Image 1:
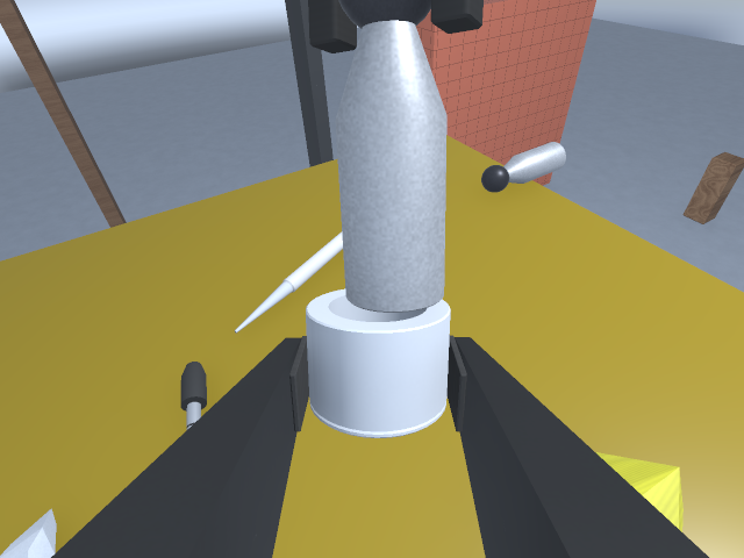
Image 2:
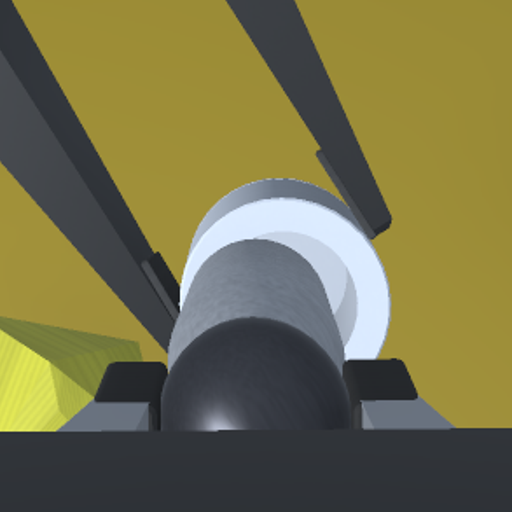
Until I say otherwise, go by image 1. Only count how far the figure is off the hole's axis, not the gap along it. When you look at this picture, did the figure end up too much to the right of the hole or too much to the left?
right
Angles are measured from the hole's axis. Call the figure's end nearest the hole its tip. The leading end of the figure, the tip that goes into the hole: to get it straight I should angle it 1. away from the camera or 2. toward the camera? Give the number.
2
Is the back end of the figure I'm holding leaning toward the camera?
Yes.
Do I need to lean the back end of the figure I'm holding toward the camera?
No.
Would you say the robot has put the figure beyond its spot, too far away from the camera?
No
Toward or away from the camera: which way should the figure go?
Away from the camera
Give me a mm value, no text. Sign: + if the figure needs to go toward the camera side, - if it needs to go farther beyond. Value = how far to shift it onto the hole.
-2
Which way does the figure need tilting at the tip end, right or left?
Left
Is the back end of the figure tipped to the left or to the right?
left
